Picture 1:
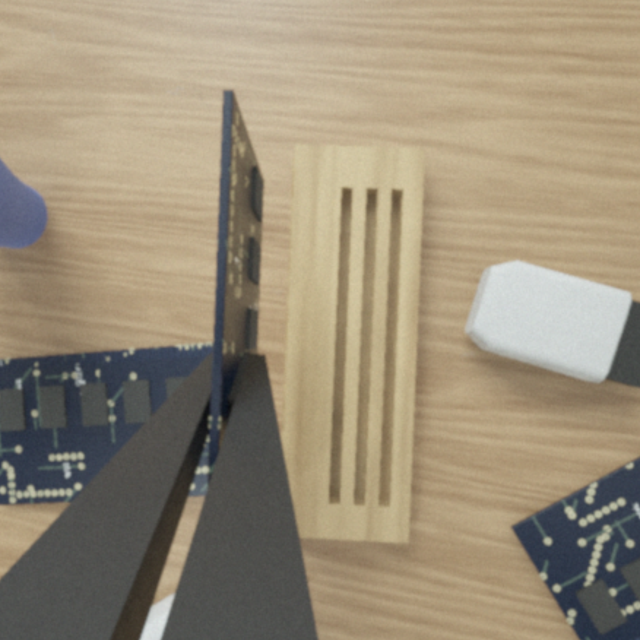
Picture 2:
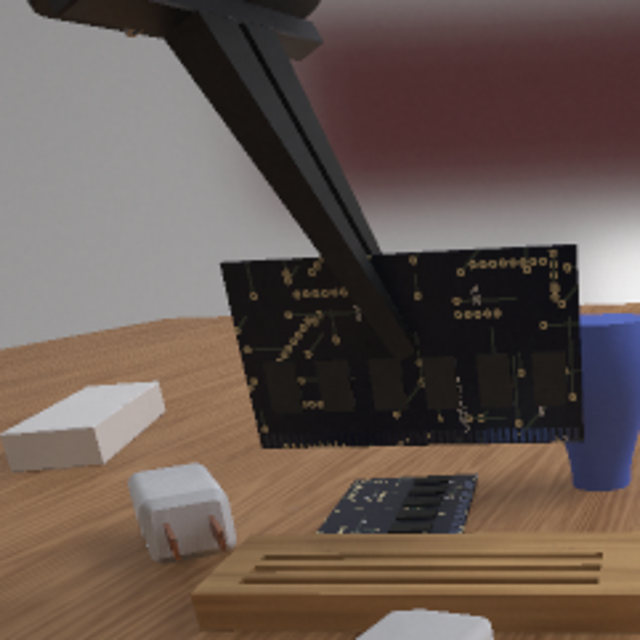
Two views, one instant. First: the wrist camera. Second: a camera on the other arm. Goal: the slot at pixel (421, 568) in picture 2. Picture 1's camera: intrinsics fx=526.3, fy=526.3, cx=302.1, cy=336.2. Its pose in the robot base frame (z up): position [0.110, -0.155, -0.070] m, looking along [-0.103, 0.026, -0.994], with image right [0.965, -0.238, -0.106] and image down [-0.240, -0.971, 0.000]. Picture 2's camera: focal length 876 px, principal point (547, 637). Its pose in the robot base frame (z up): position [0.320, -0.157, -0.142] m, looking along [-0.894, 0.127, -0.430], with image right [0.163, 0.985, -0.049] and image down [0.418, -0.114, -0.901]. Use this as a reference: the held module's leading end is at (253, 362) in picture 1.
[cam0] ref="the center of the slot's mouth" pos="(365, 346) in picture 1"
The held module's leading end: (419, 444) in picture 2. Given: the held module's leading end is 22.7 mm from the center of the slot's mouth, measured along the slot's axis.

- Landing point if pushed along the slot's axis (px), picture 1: (263, 358)

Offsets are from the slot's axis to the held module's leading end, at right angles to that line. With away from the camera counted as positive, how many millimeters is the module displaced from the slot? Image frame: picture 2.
29 mm
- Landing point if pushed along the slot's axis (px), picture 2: (430, 524)
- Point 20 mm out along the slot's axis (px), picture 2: (411, 492)
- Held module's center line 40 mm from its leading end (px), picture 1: (224, 375)
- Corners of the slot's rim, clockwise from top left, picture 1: (366, 189), (378, 190), (365, 503), (353, 503)
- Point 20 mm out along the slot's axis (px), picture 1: (372, 348)
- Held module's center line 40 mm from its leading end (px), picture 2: (398, 285)

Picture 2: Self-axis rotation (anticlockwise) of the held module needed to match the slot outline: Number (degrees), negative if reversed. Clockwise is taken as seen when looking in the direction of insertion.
0

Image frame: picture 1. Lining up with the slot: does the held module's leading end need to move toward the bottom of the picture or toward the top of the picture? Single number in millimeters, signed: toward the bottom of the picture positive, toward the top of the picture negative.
-3
